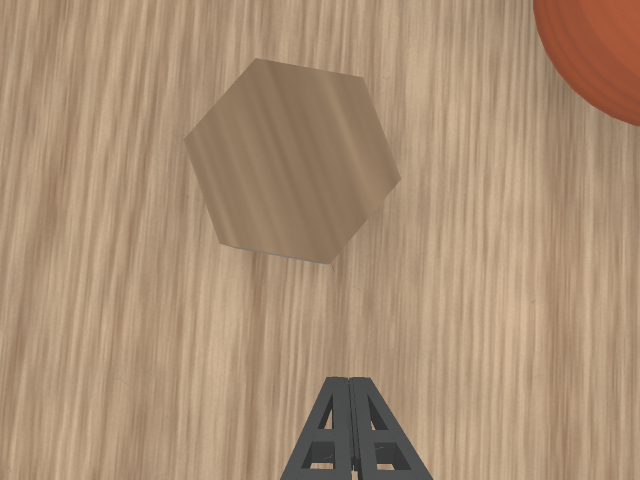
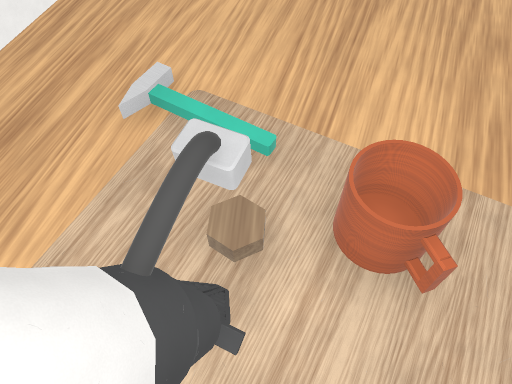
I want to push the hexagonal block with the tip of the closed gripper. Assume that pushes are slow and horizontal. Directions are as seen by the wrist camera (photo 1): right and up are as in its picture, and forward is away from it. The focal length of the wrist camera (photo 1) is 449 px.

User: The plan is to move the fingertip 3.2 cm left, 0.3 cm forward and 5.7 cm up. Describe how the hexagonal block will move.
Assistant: It slides, and turns clockwise by about 30° (seen from above).

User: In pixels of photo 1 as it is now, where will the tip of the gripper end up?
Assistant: (232, 174)

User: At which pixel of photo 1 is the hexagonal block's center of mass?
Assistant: (294, 169)

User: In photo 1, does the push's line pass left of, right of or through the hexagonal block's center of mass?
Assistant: Left of it
